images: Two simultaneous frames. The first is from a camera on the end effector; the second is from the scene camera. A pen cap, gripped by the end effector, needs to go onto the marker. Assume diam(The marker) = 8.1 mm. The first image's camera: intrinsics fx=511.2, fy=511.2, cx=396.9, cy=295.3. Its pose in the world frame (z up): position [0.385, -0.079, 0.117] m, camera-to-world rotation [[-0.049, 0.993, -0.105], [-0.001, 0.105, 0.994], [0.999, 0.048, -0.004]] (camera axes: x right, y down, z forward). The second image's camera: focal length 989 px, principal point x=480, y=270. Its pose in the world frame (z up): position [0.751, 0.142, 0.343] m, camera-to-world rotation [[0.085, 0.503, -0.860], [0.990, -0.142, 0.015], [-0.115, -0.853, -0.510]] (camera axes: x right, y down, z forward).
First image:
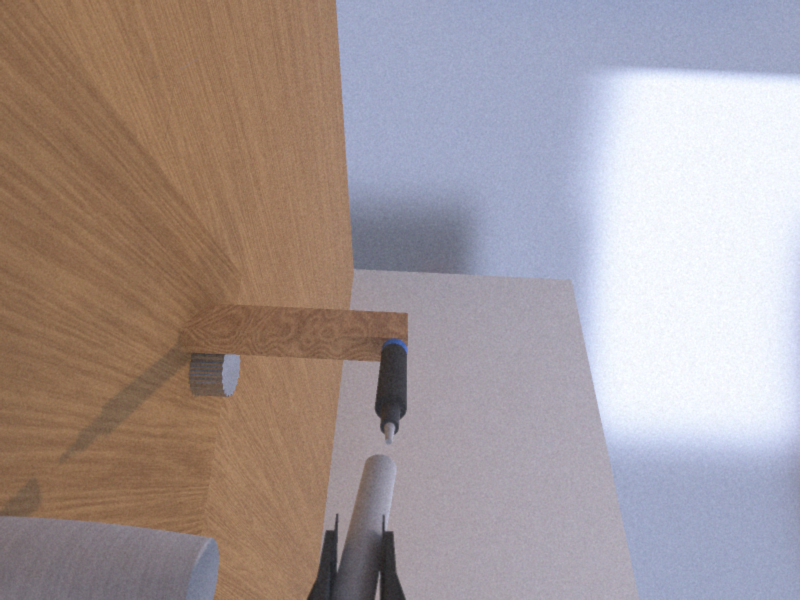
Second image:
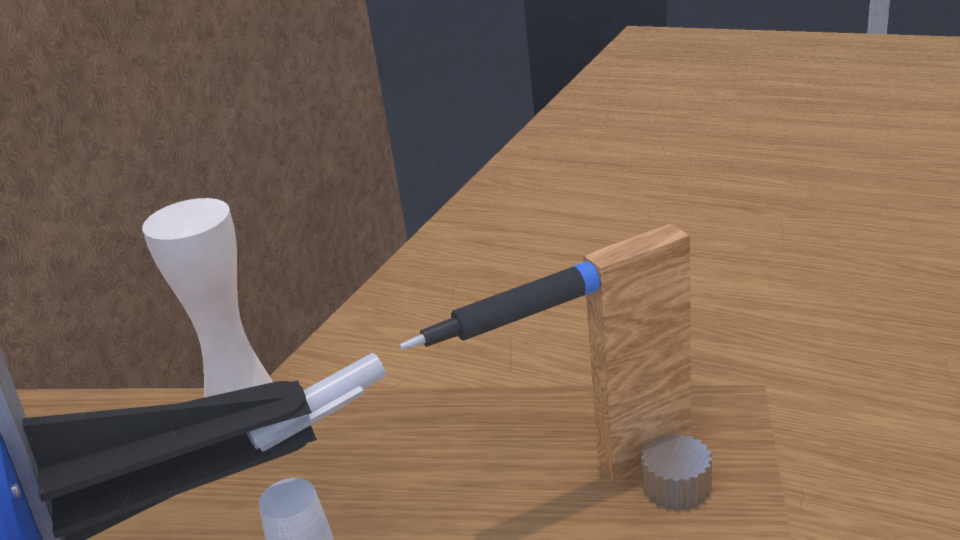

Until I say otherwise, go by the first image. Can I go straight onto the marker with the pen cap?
Not yet. Tilt the pen cap's tail end 5° right and 7° toward the camera, pivoting on its leading end. Move the pen cap 2.2 mm right and 3.2 mm toward the camera. Then guide it straight on.

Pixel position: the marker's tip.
x=388, y=441

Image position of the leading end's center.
x=380, y=466

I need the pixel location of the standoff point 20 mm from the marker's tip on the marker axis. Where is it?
x=386, y=474

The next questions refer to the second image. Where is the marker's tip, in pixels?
x=400, y=346

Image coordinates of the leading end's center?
x=378, y=364

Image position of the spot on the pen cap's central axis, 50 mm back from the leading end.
x=267, y=426

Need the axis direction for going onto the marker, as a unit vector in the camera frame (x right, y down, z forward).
[0.89, -0.32, 0.33]

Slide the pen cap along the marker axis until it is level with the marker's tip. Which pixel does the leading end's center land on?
x=404, y=355

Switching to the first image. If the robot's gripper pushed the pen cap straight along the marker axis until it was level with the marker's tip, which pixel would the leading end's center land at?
x=382, y=449

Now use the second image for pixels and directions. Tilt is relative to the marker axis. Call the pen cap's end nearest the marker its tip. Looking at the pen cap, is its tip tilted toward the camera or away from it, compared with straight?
away

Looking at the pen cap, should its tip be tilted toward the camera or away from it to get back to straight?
toward
